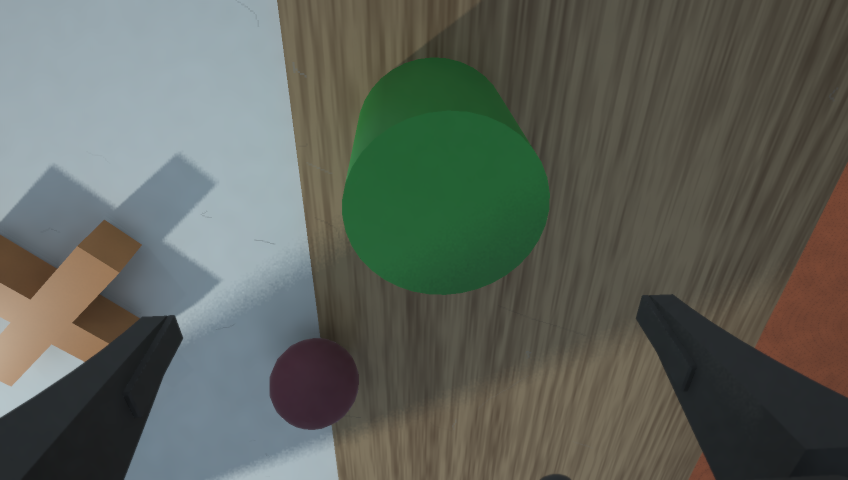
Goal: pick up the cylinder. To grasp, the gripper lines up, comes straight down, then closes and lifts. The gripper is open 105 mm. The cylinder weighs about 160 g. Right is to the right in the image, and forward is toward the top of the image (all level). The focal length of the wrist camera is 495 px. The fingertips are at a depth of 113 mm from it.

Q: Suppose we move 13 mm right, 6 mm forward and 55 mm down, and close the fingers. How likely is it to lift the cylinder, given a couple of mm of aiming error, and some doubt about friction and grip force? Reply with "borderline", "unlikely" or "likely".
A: likely

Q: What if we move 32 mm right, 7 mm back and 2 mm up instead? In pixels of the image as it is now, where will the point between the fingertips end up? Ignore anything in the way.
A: [548, 339]

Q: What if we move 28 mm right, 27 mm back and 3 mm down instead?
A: [519, 382]

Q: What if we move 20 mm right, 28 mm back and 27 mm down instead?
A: [477, 325]

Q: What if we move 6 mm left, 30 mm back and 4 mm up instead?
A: [389, 416]
